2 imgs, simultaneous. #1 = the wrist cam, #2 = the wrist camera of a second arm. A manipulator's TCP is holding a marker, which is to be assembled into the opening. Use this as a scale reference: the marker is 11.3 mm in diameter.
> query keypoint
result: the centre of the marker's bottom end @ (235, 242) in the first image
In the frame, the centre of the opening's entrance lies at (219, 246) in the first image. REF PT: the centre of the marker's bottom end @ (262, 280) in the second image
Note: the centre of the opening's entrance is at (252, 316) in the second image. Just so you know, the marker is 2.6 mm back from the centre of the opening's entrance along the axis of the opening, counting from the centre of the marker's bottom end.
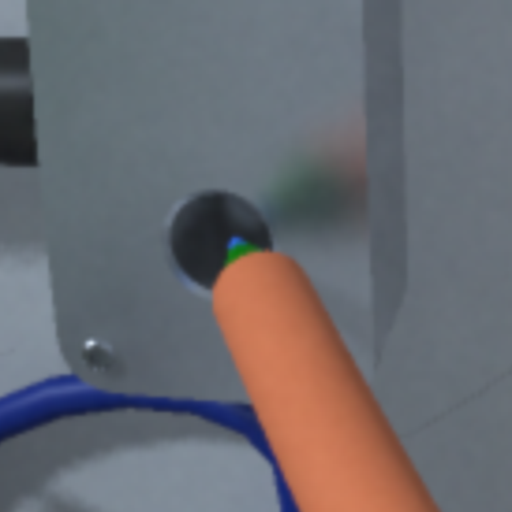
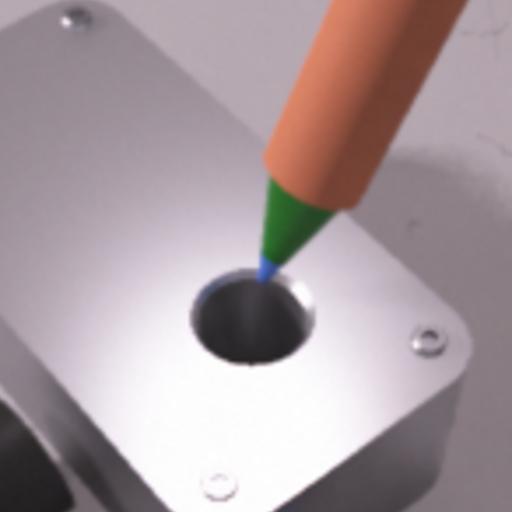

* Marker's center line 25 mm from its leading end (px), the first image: (284, 343)
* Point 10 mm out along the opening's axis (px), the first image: (196, 279)
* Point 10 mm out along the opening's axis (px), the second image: (251, 257)
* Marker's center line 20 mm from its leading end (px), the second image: (336, 128)
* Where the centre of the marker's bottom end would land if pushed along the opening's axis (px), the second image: (262, 294)
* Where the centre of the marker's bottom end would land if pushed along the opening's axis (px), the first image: (241, 234)
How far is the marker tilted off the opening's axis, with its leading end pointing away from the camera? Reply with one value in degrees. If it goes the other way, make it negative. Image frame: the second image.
-13
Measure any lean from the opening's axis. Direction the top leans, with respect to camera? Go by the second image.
Away from the camera.
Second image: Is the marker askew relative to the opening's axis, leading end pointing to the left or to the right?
Left
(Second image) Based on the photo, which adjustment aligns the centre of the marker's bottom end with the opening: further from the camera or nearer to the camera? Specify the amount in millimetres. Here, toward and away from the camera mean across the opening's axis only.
3.2 mm nearer
